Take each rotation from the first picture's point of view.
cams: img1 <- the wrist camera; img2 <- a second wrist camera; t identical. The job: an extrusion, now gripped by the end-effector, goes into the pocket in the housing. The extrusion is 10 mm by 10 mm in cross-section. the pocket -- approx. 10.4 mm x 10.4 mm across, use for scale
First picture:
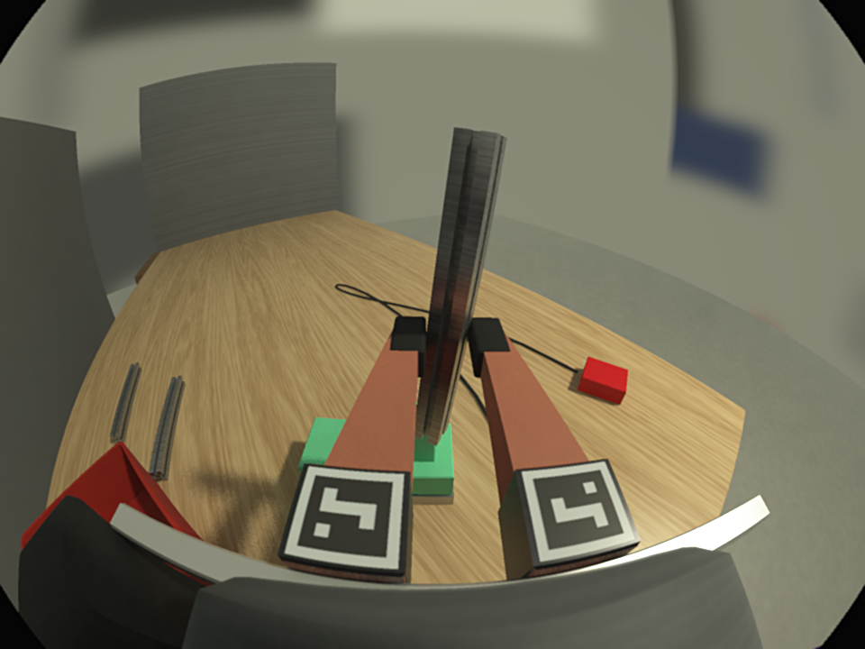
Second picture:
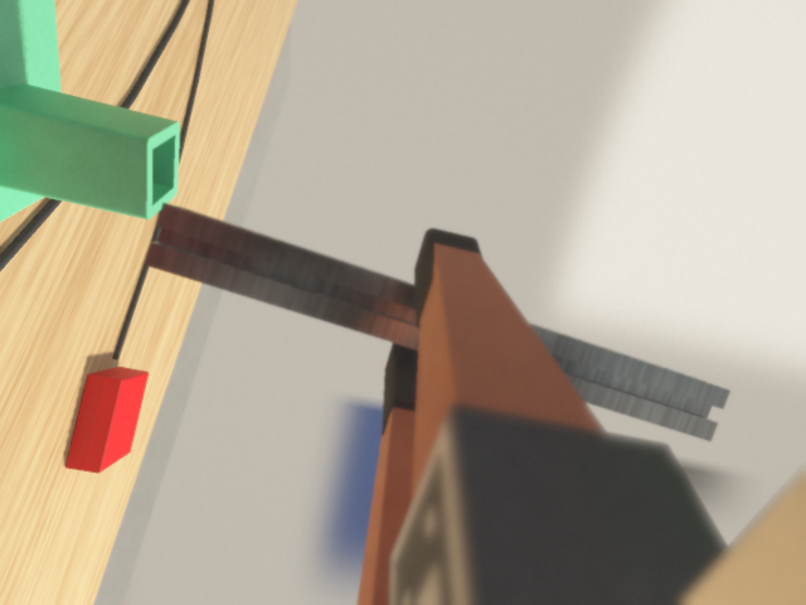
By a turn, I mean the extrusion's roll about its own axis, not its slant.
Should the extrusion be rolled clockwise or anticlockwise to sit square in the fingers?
anticlockwise
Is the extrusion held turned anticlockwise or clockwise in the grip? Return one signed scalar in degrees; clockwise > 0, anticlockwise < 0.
25.3
